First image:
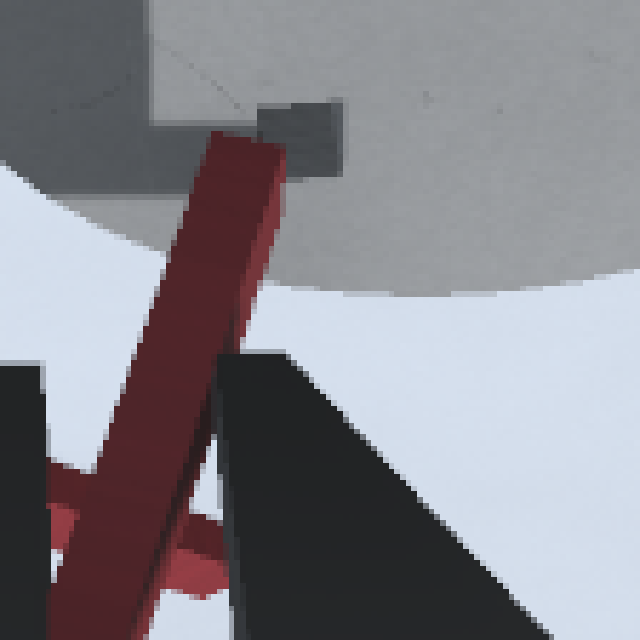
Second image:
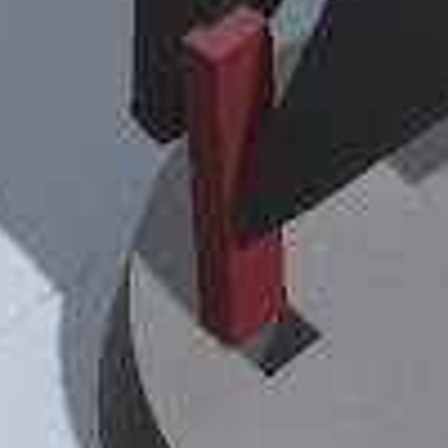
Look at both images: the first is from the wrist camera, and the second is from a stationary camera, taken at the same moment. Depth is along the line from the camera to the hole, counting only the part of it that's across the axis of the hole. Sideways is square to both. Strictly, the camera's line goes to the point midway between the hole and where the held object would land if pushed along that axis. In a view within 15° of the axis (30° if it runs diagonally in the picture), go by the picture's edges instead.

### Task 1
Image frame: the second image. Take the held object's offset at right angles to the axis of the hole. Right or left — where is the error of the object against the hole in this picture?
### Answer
Left
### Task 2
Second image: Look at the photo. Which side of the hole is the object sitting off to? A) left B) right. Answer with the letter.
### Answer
A
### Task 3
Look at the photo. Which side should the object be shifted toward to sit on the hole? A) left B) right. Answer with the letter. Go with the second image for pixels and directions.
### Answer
B
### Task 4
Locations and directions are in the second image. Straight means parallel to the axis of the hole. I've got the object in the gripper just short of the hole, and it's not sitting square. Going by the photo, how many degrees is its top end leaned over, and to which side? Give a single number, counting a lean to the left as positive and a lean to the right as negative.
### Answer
17°
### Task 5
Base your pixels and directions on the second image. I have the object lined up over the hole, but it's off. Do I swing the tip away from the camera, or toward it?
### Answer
Away from the camera.
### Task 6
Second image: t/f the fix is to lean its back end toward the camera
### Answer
true
